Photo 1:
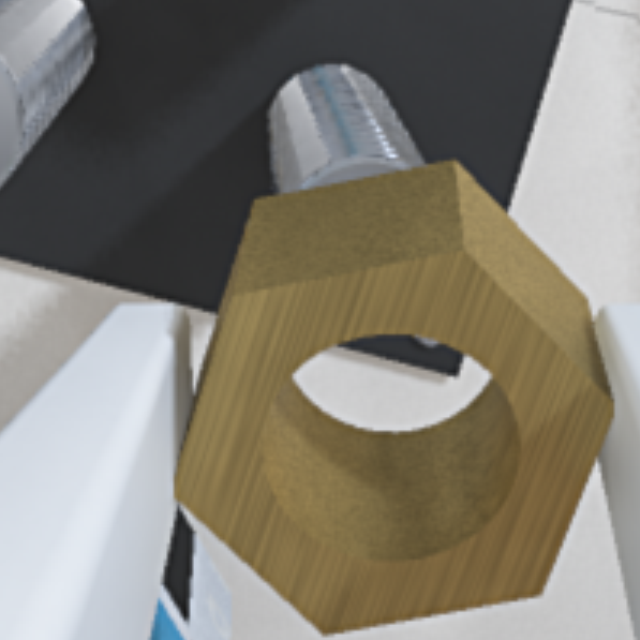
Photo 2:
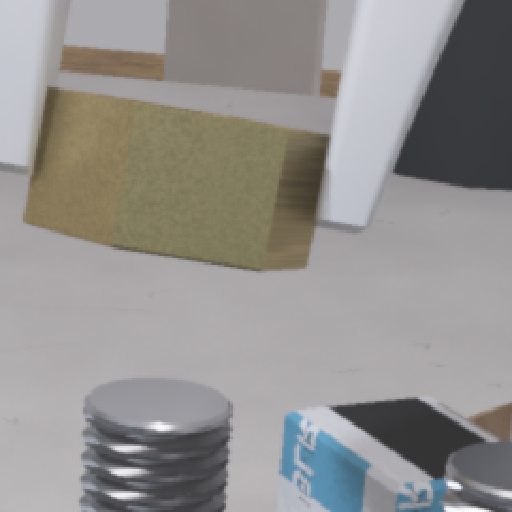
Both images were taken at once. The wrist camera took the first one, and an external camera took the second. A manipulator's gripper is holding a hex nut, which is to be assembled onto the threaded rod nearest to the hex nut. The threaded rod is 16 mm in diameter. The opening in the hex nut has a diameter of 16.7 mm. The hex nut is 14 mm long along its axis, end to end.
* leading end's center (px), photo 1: x=391, y=333
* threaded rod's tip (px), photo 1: x=367, y=245
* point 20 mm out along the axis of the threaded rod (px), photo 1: x=394, y=328
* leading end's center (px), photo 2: x=165, y=246
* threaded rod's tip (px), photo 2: x=158, y=400
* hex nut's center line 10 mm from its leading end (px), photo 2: x=183, y=147
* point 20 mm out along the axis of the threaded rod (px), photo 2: x=169, y=210
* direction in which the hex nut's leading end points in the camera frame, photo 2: [-0.17, 0.96, 0.23]
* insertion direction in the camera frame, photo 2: [-0.03, 0.91, 0.41]
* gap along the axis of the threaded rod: 15.8 mm
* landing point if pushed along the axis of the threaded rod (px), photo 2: x=157, y=393
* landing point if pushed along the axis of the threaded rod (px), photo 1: x=371, y=267

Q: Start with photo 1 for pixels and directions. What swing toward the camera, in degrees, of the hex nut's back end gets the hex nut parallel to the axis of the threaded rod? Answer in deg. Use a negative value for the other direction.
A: 9

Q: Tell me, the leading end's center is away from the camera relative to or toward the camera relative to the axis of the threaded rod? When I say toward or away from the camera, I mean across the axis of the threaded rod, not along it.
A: away

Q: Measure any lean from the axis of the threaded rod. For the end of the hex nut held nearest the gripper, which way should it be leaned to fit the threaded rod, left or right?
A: right

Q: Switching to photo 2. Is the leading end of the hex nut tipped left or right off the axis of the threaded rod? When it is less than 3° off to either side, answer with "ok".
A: left

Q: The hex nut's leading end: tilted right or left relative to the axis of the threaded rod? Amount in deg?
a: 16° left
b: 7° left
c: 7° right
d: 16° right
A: b

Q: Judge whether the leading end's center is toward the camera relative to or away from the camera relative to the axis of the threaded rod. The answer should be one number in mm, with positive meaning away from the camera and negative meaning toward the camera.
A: 1.9

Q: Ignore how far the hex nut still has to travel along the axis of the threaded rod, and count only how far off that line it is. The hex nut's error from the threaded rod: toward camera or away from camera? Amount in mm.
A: Away from camera, 1.9 mm.
